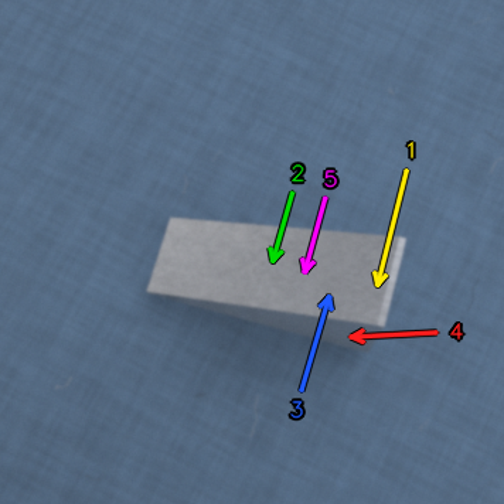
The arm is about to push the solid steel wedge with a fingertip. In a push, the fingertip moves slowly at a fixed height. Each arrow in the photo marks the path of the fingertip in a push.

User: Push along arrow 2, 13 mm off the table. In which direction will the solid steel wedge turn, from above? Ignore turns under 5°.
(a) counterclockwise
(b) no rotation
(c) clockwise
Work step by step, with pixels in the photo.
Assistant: The push goes from (292, 192) to (272, 261).
In the photo, it goes mostly down.
The center of mass is at (301, 282).
The push's line passes left of the center of mass.
Pushing down, left of the center of mass, turns it counterclockwise.
Answer: a
